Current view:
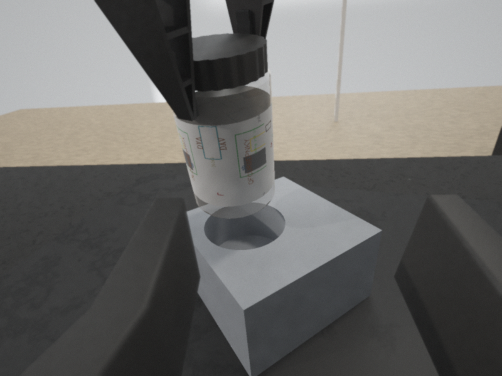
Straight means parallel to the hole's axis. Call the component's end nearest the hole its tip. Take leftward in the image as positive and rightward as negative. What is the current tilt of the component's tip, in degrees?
-2°

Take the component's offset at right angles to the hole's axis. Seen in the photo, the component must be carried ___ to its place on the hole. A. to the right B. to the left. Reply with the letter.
A

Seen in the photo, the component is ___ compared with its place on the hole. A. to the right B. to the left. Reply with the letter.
B

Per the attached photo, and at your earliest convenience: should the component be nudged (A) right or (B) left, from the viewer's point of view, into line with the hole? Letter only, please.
A

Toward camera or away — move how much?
2.9 mm toward the camera.

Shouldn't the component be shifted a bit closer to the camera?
Yes

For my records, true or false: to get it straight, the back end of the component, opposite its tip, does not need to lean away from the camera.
False
